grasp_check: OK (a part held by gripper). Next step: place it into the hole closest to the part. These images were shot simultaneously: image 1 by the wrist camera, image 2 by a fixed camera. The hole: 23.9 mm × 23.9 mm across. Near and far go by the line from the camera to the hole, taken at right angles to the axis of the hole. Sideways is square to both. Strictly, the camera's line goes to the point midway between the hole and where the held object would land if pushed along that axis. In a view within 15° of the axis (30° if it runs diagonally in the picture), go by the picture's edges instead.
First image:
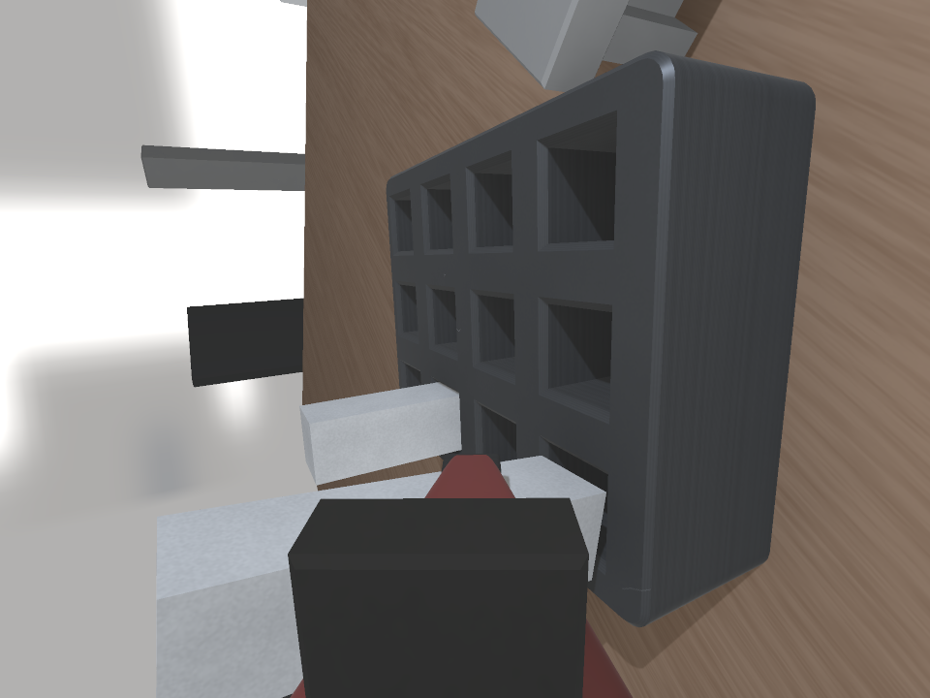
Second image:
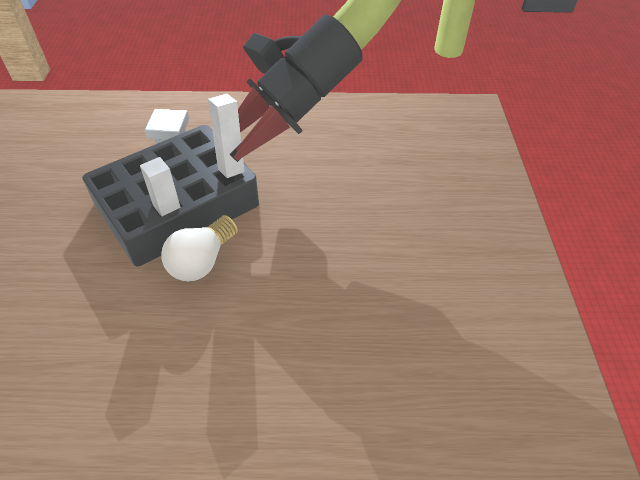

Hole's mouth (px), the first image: (569, 499)
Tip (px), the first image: (565, 513)
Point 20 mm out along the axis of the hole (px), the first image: (506, 521)
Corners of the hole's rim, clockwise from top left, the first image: (542, 443), (602, 476), (600, 564), (543, 518)
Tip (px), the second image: (231, 170)
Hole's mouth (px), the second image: (228, 175)
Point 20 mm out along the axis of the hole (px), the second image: (226, 162)
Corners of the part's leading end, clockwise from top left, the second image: (218, 169), (235, 163), (244, 172), (227, 178)
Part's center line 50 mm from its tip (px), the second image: (226, 132)
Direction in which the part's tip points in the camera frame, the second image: [0.00, 0.76, 0.65]
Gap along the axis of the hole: 0.005 m
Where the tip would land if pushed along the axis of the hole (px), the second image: (231, 173)
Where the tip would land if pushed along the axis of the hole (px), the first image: (580, 508)
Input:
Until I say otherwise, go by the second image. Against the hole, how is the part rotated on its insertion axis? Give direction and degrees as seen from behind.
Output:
Clockwise 2°
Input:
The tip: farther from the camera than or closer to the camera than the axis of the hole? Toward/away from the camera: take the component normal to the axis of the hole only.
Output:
Farther
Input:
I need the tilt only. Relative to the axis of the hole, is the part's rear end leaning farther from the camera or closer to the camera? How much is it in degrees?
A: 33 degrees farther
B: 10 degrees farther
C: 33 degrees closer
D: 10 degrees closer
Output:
B
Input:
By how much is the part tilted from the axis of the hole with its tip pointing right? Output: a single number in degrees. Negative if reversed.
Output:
-1
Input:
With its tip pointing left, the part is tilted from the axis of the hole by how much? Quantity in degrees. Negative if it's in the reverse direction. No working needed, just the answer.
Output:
+1
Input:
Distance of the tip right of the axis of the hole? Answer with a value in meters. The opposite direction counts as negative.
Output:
+0.004
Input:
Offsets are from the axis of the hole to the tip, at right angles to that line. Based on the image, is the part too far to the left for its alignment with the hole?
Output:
No
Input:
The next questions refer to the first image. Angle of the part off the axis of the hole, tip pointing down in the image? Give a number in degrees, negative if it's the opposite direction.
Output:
+3
